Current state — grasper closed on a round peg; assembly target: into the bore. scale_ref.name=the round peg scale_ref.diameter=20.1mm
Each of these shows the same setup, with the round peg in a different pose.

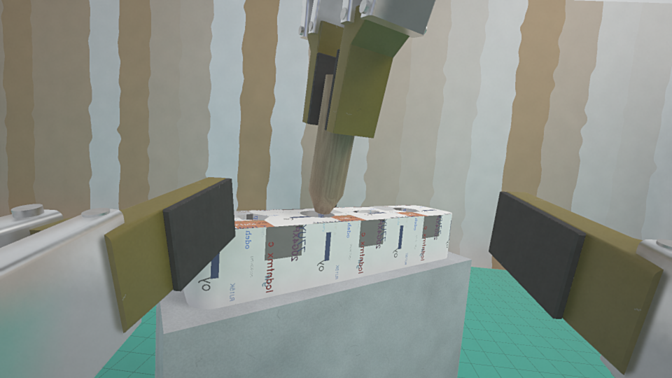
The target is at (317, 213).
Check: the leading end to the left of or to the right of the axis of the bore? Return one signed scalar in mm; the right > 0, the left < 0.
3

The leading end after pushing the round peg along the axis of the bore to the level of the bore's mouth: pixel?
(322, 214)

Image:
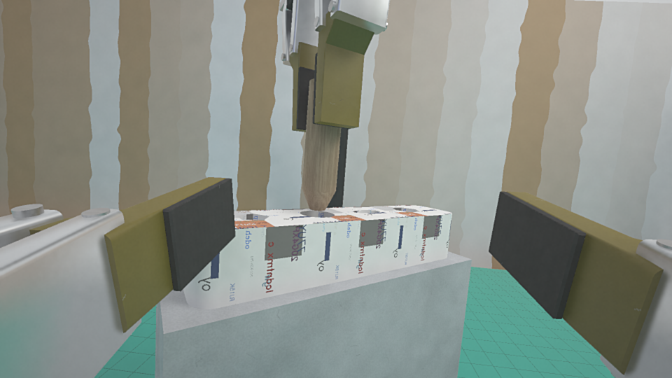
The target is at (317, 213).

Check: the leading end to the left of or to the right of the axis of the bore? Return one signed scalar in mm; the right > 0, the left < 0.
0

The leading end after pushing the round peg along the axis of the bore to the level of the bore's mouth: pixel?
(317, 213)

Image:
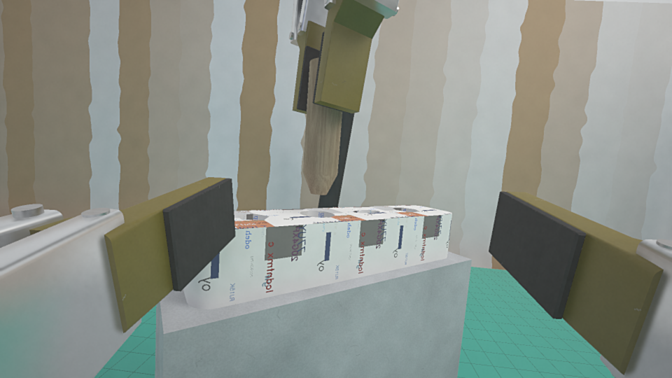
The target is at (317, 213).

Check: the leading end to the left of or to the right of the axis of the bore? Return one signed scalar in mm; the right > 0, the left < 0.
0

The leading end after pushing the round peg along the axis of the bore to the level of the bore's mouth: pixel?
(317, 213)

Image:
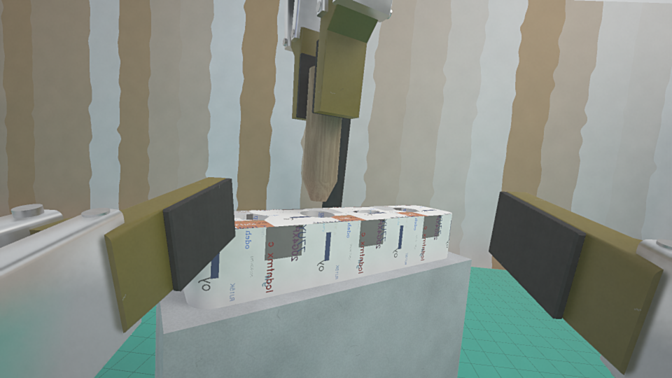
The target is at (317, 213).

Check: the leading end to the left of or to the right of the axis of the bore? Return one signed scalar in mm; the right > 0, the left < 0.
0

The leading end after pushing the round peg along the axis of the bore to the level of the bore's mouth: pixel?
(317, 213)

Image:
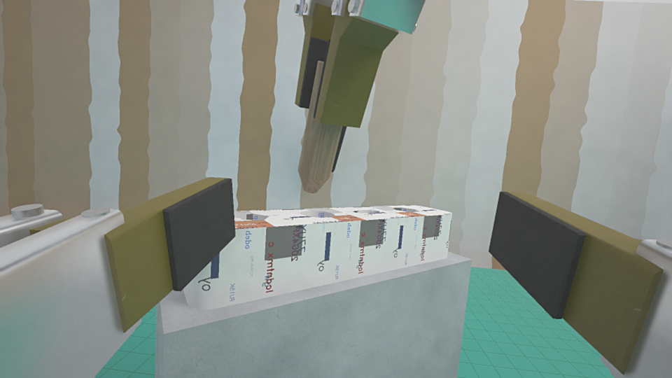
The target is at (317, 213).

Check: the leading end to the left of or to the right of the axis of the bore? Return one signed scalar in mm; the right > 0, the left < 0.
-5

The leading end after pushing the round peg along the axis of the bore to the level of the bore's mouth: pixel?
(309, 209)

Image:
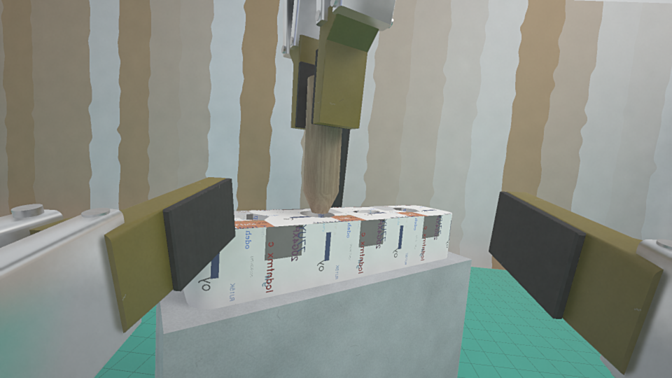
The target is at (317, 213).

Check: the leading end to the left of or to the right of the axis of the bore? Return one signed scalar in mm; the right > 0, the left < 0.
1

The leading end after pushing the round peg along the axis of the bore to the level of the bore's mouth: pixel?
(319, 215)
